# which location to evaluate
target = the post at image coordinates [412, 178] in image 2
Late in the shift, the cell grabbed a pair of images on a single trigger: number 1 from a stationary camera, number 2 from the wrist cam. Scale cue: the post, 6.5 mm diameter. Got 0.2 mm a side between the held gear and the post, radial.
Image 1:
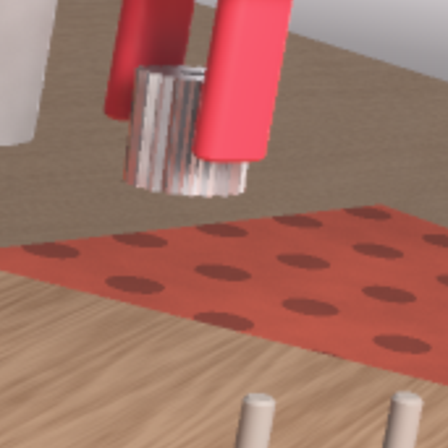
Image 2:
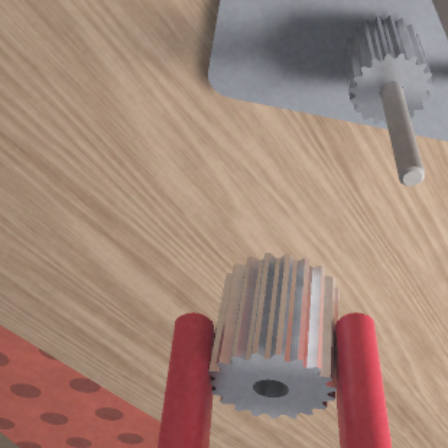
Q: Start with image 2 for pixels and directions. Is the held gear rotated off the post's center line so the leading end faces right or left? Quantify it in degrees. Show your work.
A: Leading end at [280, 290]
20 mm back along its center line: [272, 373]
If it were straight, that would be at [281, 373]
The difference has a component of 9.1 px left
At about 5.18 px/mm, that's 9.1 / 5.18 = 1.8 mm
Its tail end leans asin(1.8 / 20) = 5° that way, so its leading end points right
So: right, 5°

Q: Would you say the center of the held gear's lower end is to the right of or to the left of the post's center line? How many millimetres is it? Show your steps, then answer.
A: Leading end at [280, 290], post at [412, 178]
Gap along the axis ≈ 33.9 mm
Pushed straight on, it lands at [279, 185]
Its miss has a component of 132.4 px left
Scale that way ≈ 3.99 px/mm
Offset = 132.4 / 3.99 = 33.2 mm
So: left, 33.2 mm
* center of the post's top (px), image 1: [260, 396]
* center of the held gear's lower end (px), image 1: [183, 185]
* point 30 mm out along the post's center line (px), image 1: [286, 250]
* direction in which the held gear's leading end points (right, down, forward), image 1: [-0.12, 0.99, 0.03]
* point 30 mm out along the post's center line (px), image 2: [435, 270]
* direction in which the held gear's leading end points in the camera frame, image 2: [0.09, -0.74, 0.67]
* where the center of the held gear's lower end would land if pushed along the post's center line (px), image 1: [156, 344]
